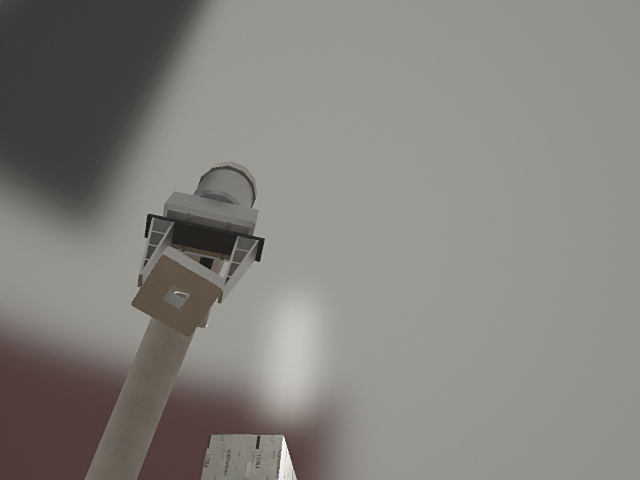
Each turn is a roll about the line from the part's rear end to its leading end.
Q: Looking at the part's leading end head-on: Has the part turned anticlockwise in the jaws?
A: No
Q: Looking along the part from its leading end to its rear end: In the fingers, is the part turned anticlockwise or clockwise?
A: Clockwise
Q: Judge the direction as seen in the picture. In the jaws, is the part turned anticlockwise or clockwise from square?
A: Clockwise
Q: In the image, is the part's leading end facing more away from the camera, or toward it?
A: Toward
